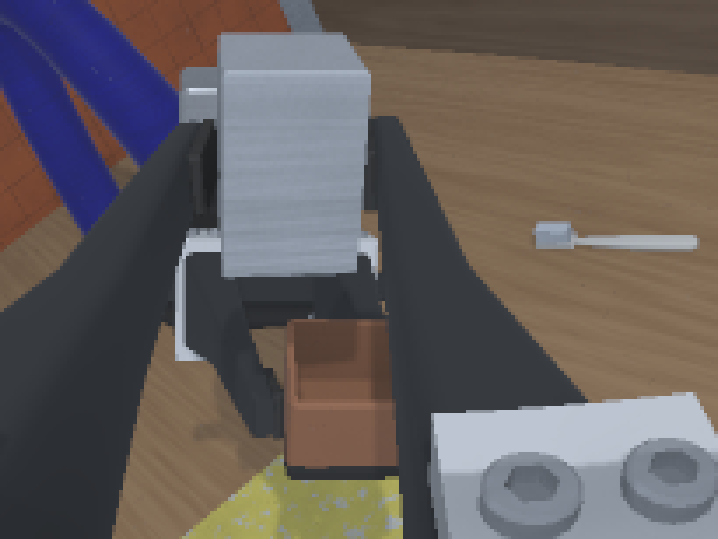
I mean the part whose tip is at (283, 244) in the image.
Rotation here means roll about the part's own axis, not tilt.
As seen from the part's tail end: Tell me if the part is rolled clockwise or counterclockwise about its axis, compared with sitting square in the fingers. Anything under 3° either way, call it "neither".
counterclockwise
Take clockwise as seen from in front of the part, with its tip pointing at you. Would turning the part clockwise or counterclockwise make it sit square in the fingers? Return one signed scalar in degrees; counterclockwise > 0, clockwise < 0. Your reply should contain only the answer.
10
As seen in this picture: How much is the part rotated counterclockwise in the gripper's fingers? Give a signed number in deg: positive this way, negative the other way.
10
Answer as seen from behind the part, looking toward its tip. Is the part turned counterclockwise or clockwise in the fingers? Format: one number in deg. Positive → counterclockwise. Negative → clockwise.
10
